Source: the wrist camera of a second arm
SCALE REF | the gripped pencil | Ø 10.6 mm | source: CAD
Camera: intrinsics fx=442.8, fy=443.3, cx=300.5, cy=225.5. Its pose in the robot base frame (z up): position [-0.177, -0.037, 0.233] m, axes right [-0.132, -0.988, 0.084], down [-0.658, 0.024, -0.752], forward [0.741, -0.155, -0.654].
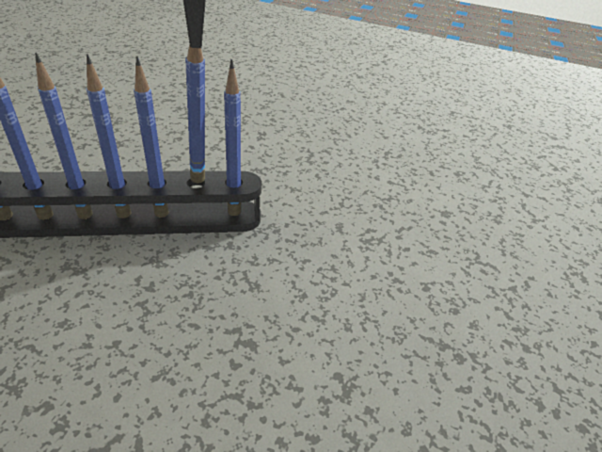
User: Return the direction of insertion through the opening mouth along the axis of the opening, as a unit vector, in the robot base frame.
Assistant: [0.00, 0.00, -1.00]
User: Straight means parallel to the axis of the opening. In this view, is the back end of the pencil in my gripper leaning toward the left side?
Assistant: No
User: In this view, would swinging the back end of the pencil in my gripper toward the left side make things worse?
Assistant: No
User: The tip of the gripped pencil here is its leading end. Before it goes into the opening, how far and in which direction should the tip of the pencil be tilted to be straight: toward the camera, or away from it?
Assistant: 14° toward the camera
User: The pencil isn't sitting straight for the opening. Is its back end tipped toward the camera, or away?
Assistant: Toward
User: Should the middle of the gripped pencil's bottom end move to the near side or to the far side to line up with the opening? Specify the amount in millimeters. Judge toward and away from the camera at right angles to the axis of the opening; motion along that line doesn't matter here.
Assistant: 1.3 mm to the near side
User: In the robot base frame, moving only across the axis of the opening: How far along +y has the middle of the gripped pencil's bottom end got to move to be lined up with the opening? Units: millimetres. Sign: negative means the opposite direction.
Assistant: 1.4
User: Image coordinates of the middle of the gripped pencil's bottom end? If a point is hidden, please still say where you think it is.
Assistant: [197, 178]
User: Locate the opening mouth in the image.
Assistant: [195, 182]
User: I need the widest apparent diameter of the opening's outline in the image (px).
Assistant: 19
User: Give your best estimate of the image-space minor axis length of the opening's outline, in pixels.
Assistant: 11
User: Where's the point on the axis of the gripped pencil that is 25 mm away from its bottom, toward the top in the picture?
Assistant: [197, 154]
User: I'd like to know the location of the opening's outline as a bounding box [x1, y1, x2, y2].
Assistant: [186, 177, 205, 188]
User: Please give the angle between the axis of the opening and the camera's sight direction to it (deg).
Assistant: 54
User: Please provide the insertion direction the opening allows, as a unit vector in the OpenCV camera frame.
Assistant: [-0.08, 0.75, 0.65]
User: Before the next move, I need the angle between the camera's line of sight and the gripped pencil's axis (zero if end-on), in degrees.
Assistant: 41
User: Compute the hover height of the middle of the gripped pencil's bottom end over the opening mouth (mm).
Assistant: 2.8
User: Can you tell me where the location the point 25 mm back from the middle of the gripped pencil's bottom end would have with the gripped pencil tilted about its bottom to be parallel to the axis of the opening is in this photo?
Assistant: [195, 148]
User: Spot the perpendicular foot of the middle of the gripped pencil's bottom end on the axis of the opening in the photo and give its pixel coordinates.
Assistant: [195, 179]
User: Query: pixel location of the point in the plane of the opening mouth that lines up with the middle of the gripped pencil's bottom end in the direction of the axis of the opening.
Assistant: [197, 181]
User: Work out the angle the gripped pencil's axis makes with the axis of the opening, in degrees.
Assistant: 14
